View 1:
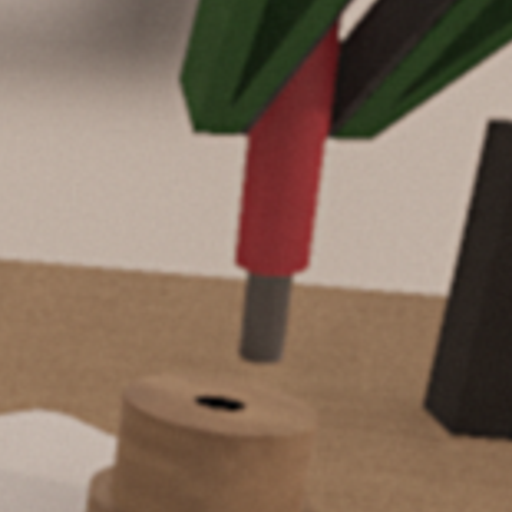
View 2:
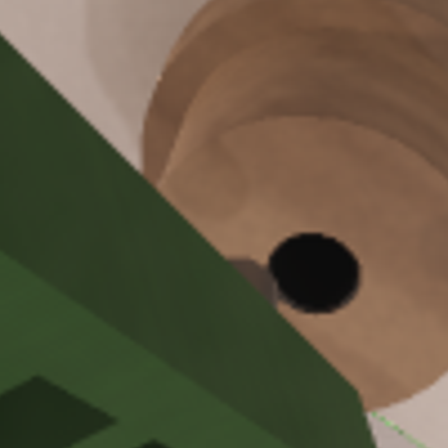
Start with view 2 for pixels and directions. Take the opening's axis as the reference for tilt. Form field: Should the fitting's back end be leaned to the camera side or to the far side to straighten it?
The back end should be leaned 9.4° to the far side.
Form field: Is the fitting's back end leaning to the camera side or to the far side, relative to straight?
The back end leans 9.4° to the camera side.
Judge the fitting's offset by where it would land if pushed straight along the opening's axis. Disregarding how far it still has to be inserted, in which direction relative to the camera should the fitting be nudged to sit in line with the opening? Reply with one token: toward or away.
away
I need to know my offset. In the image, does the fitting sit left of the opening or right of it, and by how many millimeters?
Left of it, 3.3 mm
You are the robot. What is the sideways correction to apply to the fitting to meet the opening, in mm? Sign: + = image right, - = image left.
+3.3 mm
